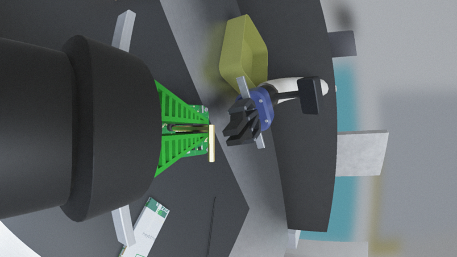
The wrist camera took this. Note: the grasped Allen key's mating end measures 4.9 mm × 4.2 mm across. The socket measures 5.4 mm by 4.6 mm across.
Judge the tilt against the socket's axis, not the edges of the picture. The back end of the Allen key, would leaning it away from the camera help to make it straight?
Yes
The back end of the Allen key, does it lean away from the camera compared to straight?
No
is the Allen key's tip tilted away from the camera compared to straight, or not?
yes
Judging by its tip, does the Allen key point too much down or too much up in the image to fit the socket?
up
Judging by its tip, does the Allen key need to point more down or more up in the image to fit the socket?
down
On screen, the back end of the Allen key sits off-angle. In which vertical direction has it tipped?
Down
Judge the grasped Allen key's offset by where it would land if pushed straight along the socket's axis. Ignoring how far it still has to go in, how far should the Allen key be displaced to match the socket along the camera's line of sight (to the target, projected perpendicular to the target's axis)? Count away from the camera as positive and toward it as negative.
+5.8 mm
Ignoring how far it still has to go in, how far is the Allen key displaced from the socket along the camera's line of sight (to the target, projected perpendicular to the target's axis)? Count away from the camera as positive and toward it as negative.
-5.8 mm
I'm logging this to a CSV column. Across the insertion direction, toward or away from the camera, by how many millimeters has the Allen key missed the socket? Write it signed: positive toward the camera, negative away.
5.8
